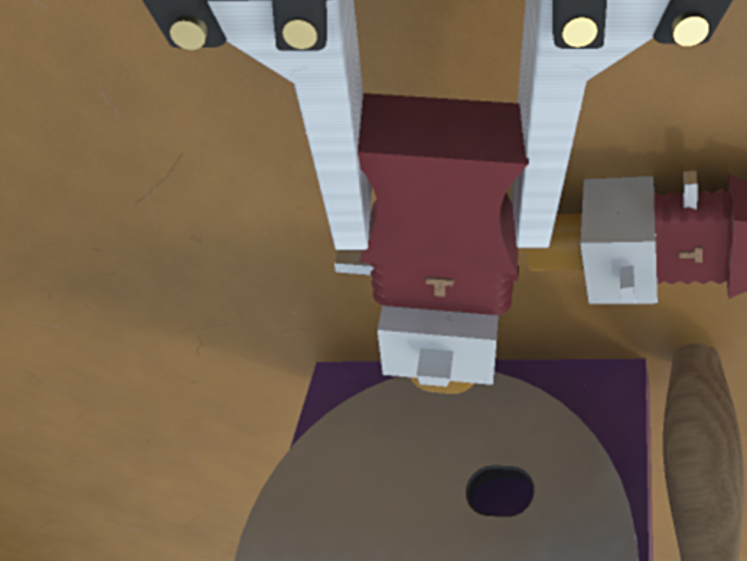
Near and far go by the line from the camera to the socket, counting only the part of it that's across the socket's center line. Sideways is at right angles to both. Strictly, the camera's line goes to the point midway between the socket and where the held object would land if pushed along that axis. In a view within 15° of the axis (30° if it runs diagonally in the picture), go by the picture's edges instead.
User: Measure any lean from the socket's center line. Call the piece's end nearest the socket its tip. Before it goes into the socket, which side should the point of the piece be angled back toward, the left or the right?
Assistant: It should be angled back toward the right.

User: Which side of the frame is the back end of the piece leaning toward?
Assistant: Right

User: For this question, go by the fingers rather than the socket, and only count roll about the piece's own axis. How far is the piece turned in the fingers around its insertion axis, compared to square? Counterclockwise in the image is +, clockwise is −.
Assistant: -7°

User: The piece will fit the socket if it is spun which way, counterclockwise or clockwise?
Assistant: clockwise

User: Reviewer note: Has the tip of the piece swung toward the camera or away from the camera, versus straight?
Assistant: The tip has swung 7° away from the camera.

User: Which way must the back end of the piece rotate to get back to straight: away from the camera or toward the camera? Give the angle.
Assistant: Away from the camera, 7°

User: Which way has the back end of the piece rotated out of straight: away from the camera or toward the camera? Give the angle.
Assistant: Toward the camera, 7°

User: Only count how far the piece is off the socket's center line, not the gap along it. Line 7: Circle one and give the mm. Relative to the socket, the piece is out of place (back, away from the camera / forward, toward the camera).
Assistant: Back, away from the camera, 5.7 mm

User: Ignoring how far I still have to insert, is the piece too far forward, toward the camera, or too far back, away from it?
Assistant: It's too far back.
